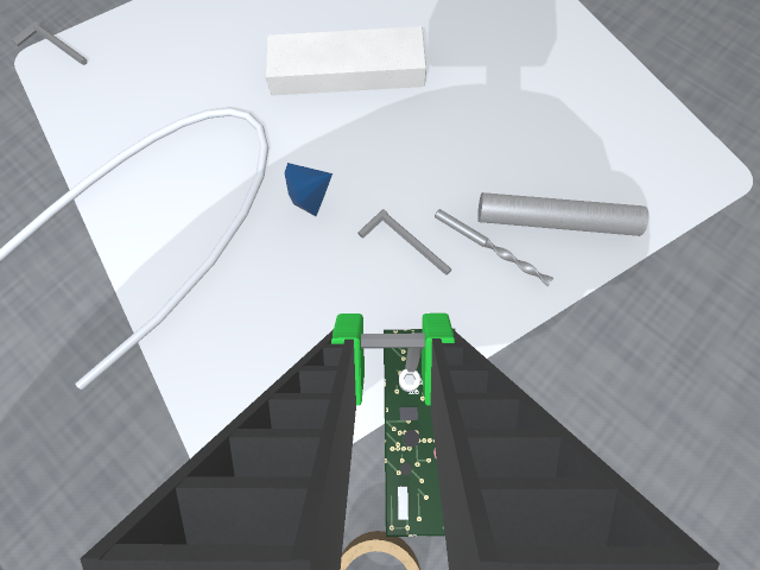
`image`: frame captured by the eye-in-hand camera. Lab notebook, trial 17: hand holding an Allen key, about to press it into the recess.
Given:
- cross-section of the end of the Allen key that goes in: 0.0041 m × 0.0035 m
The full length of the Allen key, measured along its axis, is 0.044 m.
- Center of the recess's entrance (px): (409, 378)
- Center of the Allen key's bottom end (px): (411, 367)
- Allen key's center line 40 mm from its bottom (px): (416, 342)
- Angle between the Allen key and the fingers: 39°

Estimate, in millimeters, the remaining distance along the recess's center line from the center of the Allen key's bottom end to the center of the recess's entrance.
Hard to tell when looking along the axis: about 7 to 27 mm. A side view would help.
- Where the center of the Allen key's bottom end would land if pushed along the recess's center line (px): (409, 375)
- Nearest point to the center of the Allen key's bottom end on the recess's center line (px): (411, 370)

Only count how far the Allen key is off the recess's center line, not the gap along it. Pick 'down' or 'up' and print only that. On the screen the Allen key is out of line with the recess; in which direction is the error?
up

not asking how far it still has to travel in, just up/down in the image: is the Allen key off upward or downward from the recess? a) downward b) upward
b

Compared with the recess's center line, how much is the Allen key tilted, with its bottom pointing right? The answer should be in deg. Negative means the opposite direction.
0

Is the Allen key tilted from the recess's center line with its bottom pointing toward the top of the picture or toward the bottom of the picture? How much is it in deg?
0°

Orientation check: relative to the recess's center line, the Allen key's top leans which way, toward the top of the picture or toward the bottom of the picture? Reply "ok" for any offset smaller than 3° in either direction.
ok
